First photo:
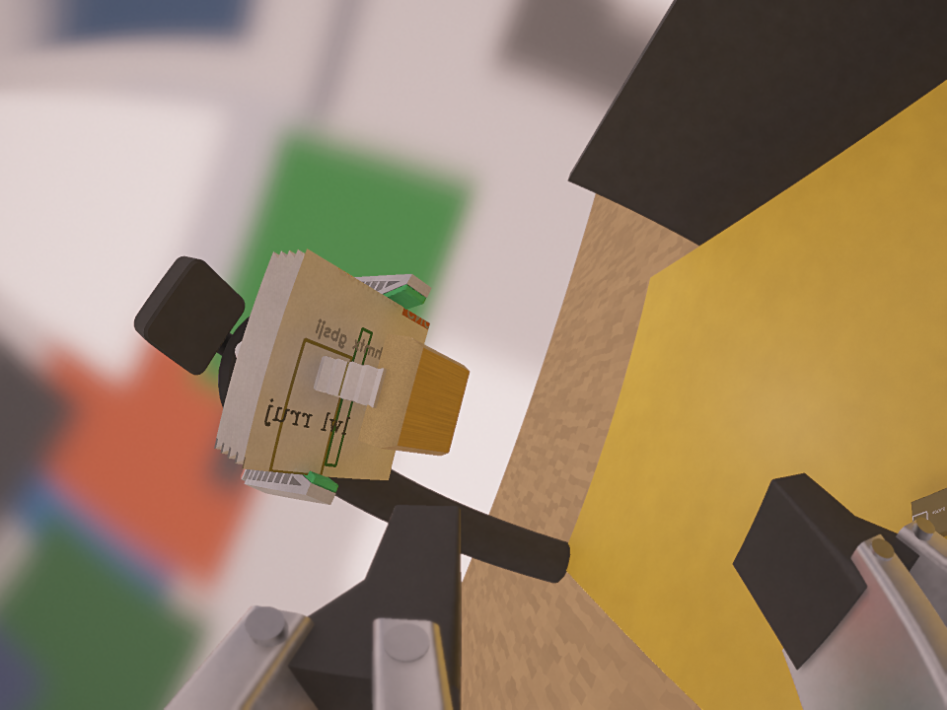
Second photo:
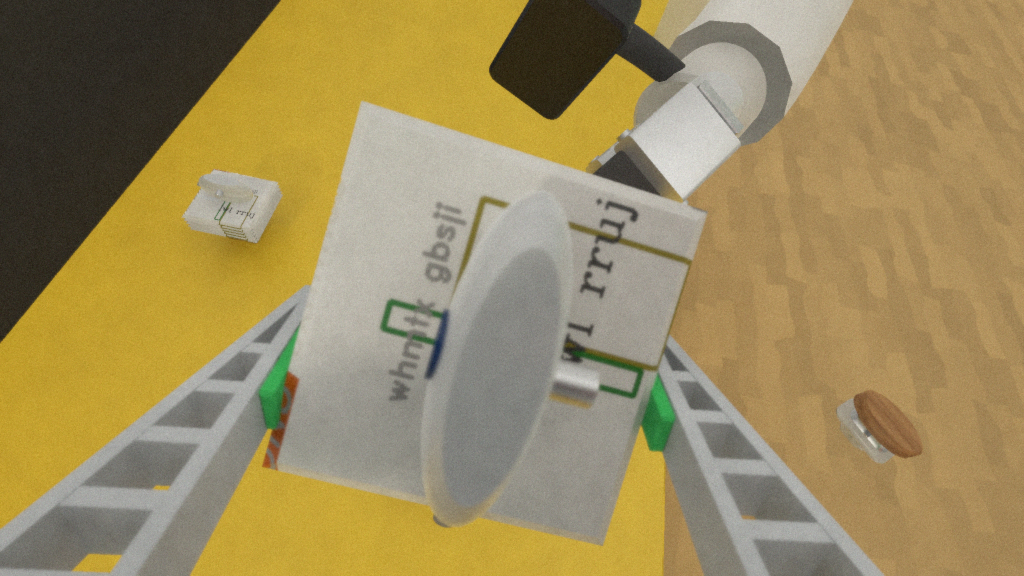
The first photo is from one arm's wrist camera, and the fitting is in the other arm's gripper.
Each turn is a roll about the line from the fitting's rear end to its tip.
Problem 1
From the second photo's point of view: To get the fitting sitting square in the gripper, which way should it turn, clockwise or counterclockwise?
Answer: Counterclockwise
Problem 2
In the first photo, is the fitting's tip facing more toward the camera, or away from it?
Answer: Toward
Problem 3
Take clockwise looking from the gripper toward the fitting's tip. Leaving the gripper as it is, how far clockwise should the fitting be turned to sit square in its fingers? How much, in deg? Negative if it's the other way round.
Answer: -11.9
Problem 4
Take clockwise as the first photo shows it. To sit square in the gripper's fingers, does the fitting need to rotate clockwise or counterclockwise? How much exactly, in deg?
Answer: Clockwise, 11.9°
